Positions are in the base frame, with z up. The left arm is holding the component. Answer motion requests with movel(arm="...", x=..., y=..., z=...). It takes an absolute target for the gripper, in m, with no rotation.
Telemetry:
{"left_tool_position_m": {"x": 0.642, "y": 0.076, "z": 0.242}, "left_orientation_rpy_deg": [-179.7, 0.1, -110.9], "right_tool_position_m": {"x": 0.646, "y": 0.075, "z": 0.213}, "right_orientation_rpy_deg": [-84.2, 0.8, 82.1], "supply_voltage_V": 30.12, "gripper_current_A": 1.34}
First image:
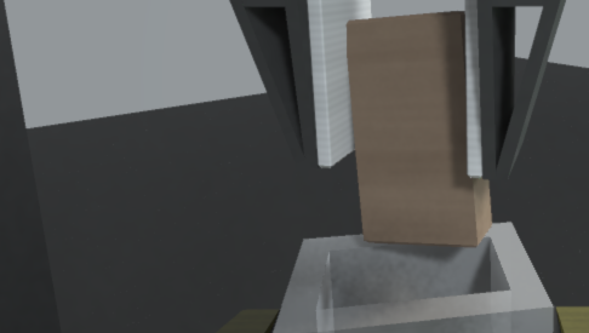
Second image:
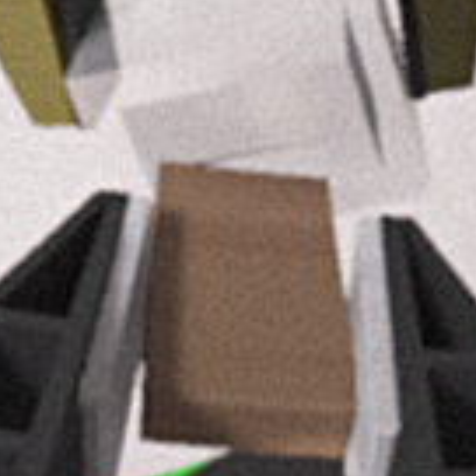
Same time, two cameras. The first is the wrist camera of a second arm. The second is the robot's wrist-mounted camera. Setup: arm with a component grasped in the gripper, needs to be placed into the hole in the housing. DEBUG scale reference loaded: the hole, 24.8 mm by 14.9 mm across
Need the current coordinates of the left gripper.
{"x": 0.642, "y": 0.076, "z": 0.242}

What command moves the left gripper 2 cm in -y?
movel(arm="left", x=0.642, y=0.056, z=0.242)

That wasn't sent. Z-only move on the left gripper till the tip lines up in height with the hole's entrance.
movel(arm="left", x=0.642, y=0.076, z=0.240)
